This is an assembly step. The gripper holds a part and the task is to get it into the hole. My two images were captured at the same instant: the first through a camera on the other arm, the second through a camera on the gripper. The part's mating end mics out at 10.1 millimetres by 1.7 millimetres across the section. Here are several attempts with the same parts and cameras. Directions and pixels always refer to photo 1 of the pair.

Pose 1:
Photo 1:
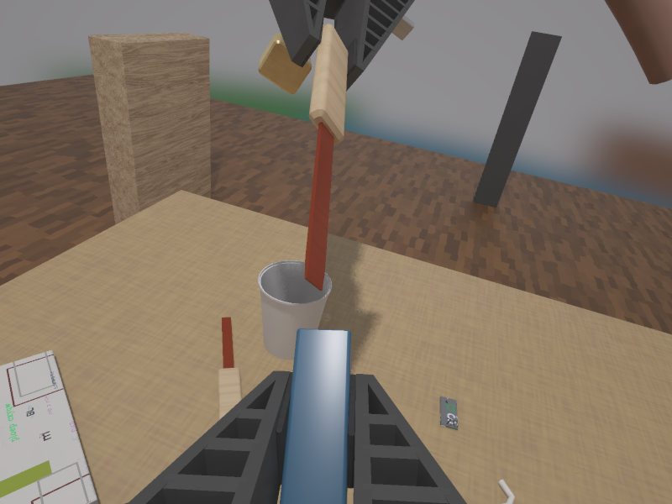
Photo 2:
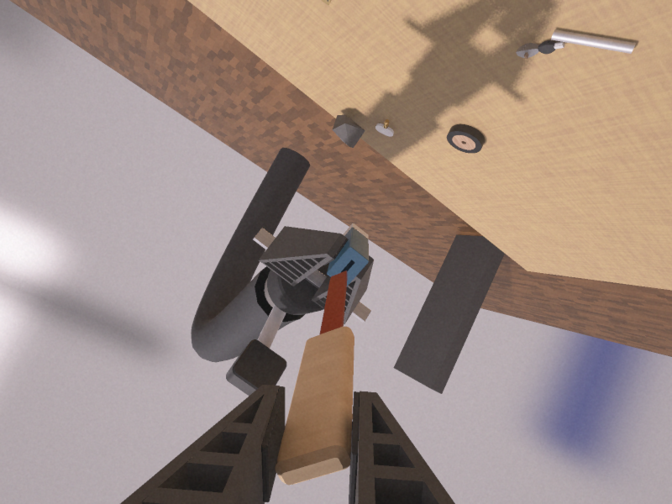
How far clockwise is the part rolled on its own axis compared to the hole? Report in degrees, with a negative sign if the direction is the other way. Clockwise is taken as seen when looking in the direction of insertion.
+28
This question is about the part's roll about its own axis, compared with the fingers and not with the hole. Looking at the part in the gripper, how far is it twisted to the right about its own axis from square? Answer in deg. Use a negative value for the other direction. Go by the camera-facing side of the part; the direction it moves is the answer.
+25
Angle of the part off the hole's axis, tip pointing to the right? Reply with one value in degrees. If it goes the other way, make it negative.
0
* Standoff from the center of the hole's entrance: 19.9 mm

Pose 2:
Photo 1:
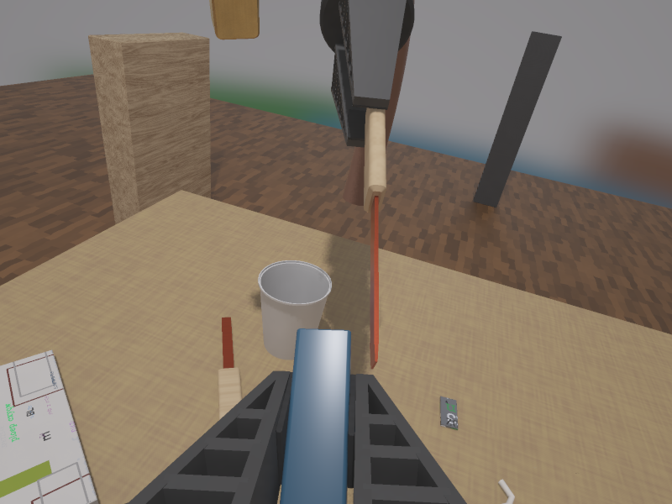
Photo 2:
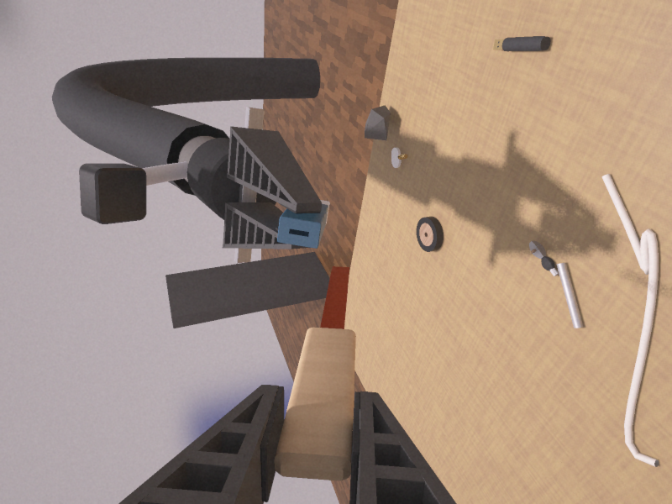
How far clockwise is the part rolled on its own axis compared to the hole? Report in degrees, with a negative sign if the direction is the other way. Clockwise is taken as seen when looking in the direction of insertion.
-7
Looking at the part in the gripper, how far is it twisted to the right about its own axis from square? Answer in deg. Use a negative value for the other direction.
0
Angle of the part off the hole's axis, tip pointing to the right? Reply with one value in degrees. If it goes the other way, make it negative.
0
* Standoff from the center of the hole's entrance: 1.4 mm

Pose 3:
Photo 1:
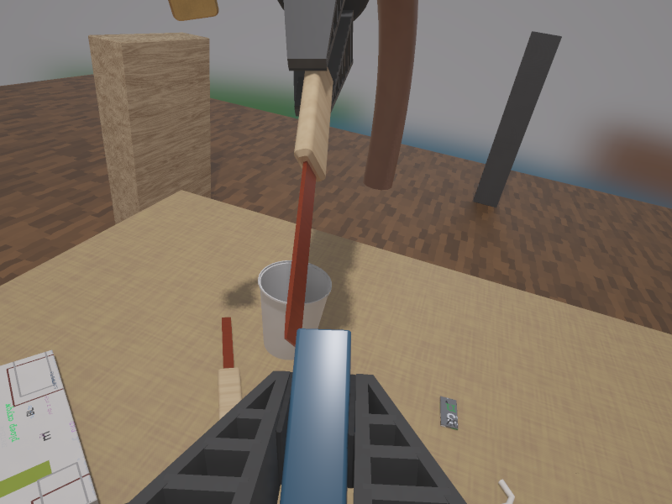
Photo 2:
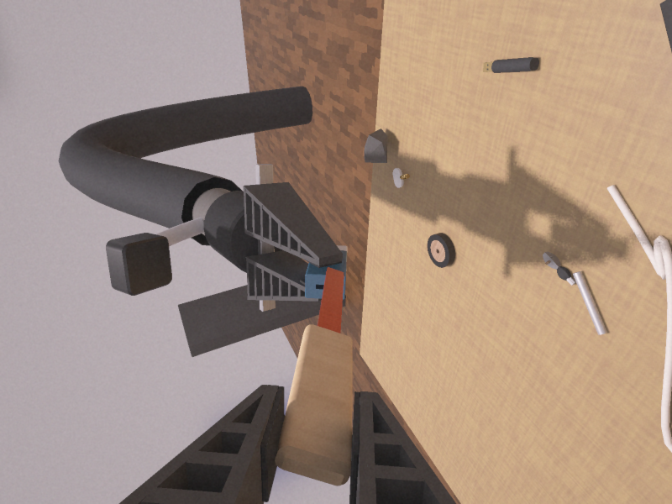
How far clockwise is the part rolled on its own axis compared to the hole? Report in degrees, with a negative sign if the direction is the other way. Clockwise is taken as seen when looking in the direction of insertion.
+17
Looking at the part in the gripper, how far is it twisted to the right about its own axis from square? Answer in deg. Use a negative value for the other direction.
-17
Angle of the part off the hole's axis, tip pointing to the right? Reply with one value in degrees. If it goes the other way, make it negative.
0
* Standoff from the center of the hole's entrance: 1.3 mm
